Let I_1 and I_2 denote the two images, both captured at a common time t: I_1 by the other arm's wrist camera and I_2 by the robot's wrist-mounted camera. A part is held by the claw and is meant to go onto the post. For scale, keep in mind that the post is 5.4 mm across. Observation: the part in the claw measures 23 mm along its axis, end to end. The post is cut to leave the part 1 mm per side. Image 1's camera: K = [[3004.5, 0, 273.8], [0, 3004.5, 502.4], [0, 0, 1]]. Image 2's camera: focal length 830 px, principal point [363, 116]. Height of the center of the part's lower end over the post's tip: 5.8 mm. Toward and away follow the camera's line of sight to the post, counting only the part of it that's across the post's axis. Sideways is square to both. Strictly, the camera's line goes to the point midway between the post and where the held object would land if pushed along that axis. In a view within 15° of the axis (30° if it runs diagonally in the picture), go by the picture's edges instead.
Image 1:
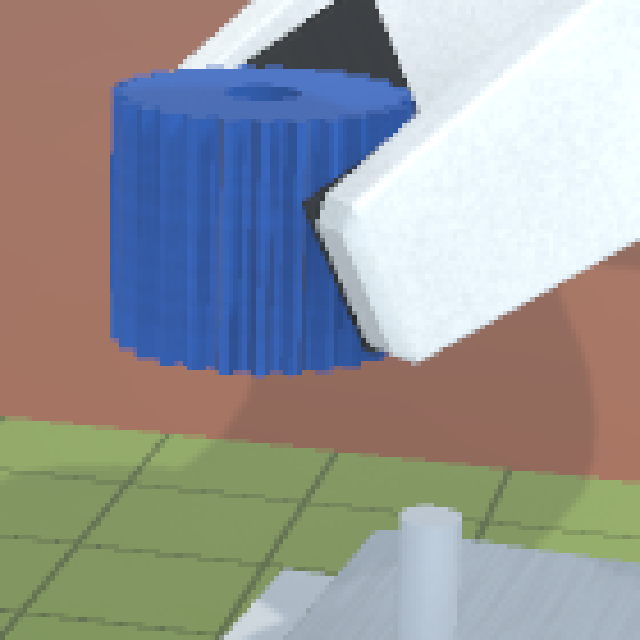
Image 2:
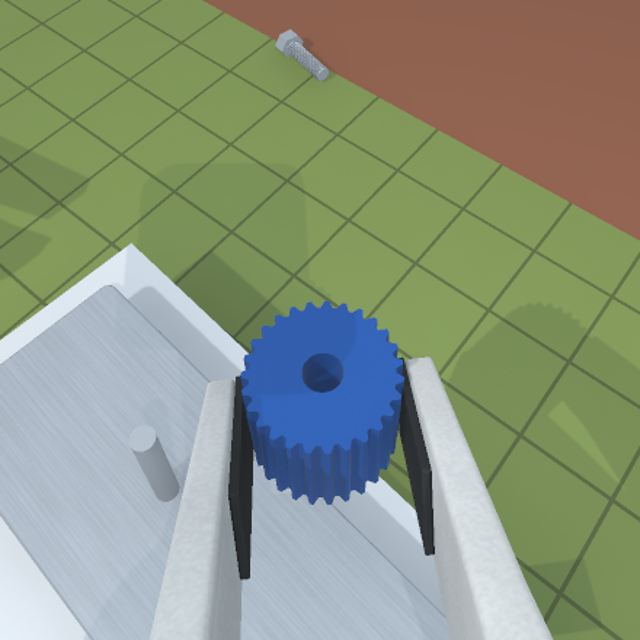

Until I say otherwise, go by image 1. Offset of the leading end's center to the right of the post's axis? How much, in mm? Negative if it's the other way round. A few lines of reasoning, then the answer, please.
Leading end at [257, 335], post at [431, 516]
Gap along the axis ≈ 5.8 mm
Pushed straight on, it lands at [255, 393]
Its miss has a component of 180.4 px left
Scale that way ≈ 11.02 px/mm
Offset = 180.4 / 11.02 = 16.4 mm
=> -16.4
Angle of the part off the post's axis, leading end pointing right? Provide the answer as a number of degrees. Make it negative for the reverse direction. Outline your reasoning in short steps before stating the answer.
Leading end at [257, 335]
20 mm back along its center line: [261, 127]
If it were straight, that would be at [264, 128]
The difference has a component of 2.9 px left
At about 10.74 px/mm, that's 2.9 / 10.74 = 0.3 mm
Its top leans asin(0.3 / 20) = 1° that way, so its leading end points right
=> 1
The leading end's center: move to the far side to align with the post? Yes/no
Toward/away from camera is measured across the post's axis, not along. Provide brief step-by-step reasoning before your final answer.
Image 1: leading end at [257, 335], post at [431, 516]
Image 2: leading end at [324, 428], post at [142, 438]
Let g be the gap along the axis, d the offset away from image 1's camera, and s the offset to the right in image 1
s ≈ -16.4 mm
In image 1 it looks 16.3 mm out along the axis: 0.94 g + 0.34 d + 0.01 s = 16.3
In image 2 it looks -16.0 mm out along the axis: 0.44 g - 0.79 d - 0.43 s = -16.0
Solving: g = 5.8 mm, d = 32.4 mm
=> No
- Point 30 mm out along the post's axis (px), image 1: [450, 173]
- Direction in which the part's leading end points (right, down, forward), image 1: [-0.02, 0.95, 0.32]
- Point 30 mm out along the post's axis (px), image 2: [108, 367]
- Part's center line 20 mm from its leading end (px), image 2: [323, 381]
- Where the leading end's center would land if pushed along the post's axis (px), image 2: [325, 441]
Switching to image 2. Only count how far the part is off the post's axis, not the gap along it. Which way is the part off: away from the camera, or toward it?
toward
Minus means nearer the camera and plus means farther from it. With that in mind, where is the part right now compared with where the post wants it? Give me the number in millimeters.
-14.0 mm
